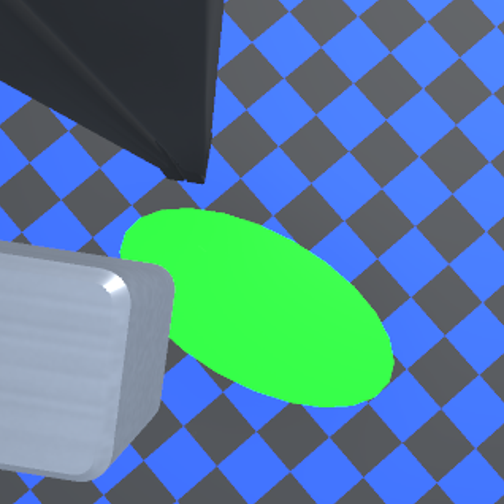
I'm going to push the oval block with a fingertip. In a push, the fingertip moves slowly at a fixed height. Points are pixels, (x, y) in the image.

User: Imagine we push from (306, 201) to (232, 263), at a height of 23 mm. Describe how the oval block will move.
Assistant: It slides, and turns counterclockwise by about 30° (seen from above).
